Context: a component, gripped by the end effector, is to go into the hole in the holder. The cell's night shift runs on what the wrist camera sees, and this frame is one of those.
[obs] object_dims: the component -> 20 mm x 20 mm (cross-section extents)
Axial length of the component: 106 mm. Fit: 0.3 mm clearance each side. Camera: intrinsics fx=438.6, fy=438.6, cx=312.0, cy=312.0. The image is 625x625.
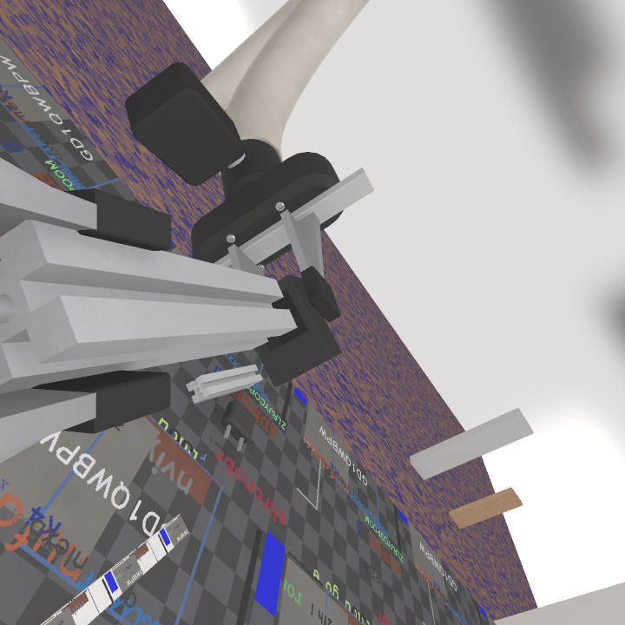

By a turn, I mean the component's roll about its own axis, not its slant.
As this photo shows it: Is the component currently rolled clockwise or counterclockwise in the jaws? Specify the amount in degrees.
counterclockwise, 26 degrees
